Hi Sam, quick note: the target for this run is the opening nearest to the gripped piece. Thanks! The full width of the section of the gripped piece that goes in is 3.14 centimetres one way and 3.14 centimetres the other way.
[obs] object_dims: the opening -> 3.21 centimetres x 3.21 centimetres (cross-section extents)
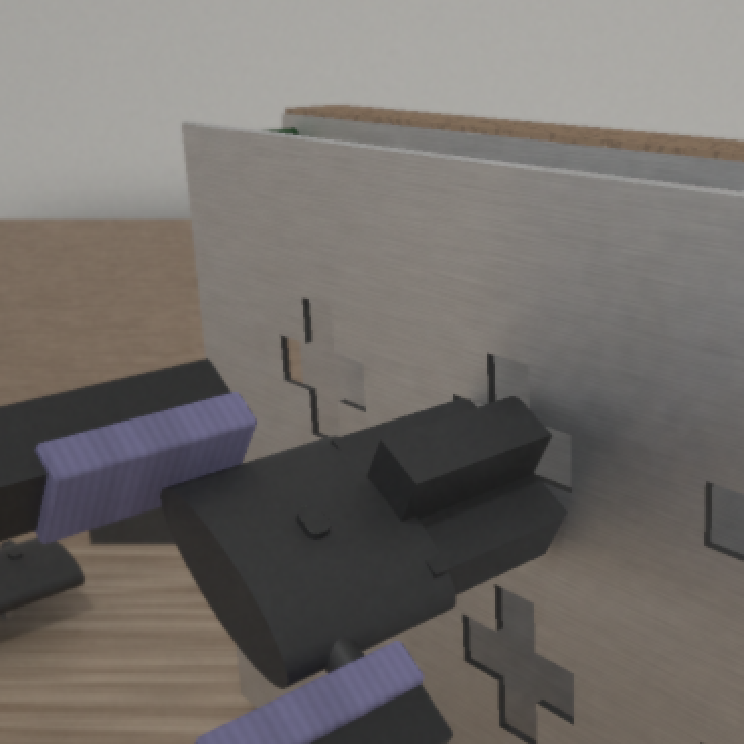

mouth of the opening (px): (509, 441)
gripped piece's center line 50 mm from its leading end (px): (269, 565)
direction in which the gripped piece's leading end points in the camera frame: [0.69, -0.20, 0.70]
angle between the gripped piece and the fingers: 0 degrees
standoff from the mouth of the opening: 0.2 mm
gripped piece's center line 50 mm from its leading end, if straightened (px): (269, 565)
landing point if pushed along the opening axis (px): (509, 471)
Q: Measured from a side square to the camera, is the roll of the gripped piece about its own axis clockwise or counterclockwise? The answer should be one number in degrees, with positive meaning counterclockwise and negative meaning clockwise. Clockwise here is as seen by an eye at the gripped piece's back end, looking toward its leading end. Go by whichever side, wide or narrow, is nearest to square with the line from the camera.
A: 30
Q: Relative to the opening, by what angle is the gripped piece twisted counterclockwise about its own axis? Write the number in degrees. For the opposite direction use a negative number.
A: -30
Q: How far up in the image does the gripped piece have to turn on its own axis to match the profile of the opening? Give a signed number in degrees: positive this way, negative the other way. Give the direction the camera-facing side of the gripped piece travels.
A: 30
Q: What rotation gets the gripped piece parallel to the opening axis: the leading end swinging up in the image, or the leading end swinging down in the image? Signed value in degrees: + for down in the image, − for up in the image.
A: 0
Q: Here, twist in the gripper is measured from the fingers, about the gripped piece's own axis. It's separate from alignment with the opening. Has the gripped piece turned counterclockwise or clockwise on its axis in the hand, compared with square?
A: counterclockwise
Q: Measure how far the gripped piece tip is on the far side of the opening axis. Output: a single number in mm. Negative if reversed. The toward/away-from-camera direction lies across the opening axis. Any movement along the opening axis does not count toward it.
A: 3.1
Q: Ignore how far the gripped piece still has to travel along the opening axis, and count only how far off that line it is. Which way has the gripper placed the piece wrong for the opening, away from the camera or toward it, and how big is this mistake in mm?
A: Away from the camera, 3.1 mm.
